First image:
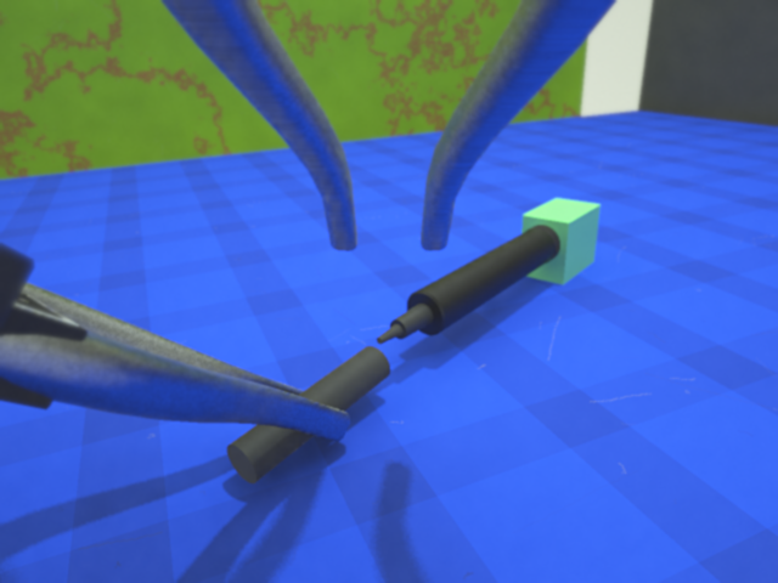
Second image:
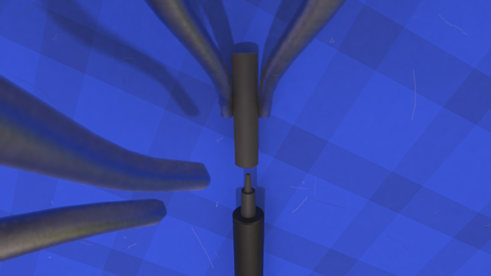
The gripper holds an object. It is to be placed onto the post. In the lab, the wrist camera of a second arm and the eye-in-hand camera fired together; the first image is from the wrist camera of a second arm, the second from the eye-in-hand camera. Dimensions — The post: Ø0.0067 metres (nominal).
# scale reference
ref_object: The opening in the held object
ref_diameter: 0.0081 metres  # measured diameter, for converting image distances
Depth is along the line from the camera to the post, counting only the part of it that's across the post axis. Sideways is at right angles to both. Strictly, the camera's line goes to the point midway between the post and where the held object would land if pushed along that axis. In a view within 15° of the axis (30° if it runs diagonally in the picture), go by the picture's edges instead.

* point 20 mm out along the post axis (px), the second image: (247, 129)
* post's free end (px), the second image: (248, 174)
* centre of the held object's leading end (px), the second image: (246, 163)
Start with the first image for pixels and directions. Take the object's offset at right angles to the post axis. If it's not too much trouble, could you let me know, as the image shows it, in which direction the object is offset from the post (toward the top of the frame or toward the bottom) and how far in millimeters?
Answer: Toward the bottom of the frame, 4.4 mm
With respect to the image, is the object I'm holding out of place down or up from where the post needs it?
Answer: down
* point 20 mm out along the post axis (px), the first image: (325, 373)
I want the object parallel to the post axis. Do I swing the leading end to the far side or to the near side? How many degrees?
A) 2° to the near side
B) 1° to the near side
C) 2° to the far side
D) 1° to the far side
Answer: C
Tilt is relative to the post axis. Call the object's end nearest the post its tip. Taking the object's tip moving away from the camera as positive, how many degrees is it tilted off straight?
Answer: -2°
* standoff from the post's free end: 2.1 mm
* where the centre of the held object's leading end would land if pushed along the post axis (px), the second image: (246, 167)
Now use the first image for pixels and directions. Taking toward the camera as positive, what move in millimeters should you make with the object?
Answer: 2.9 mm
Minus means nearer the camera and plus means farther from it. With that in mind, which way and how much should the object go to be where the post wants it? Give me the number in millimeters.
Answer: -2.9 mm
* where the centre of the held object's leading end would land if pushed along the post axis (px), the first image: (381, 358)
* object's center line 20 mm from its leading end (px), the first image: (323, 401)
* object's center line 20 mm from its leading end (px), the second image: (245, 118)
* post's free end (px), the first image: (379, 340)
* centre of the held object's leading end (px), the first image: (376, 361)
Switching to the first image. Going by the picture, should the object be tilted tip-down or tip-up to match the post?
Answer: tip-down
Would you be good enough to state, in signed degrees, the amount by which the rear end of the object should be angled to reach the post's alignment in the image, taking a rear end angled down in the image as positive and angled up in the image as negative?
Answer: -4°
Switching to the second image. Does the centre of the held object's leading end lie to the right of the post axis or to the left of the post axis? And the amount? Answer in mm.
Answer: left, 0.5 mm
